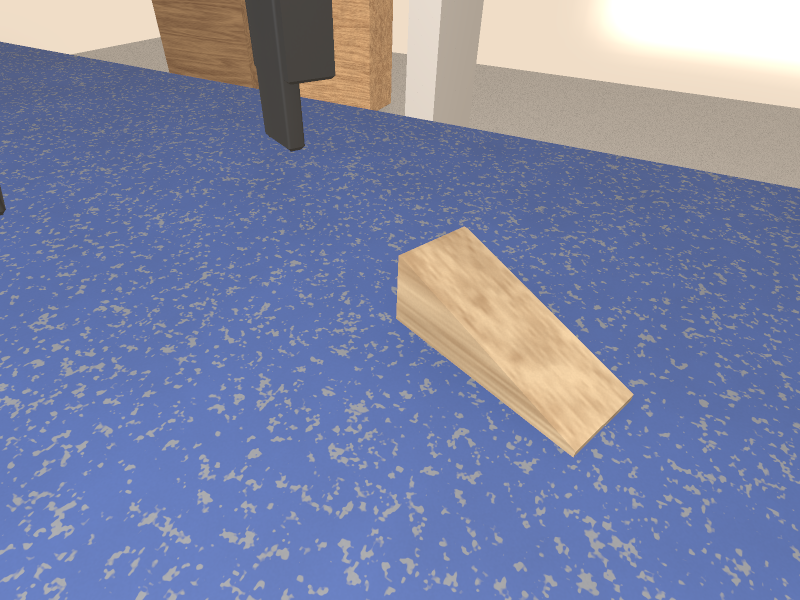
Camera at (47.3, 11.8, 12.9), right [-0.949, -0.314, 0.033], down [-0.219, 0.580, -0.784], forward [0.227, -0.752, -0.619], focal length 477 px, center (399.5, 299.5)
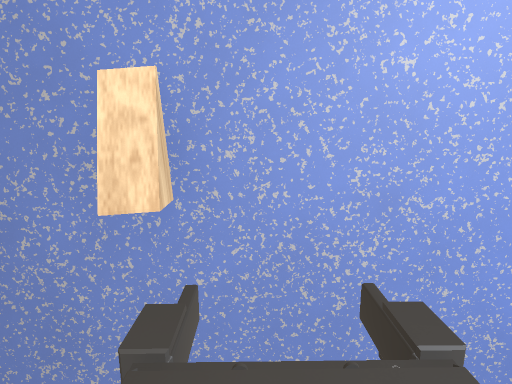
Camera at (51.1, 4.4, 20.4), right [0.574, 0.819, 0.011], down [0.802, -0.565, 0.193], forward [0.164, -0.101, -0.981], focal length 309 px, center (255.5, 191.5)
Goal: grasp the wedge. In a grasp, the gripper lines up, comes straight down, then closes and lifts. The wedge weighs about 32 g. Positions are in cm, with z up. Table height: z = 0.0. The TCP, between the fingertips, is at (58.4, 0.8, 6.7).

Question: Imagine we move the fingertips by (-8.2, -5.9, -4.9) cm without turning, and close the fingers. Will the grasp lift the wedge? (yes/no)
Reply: yes

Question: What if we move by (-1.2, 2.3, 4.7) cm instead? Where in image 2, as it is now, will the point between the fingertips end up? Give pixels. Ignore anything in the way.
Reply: (329, 312)

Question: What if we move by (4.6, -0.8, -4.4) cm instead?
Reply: (302, 323)

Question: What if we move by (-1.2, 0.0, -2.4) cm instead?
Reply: (263, 260)

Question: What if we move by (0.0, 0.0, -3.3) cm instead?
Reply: (274, 270)
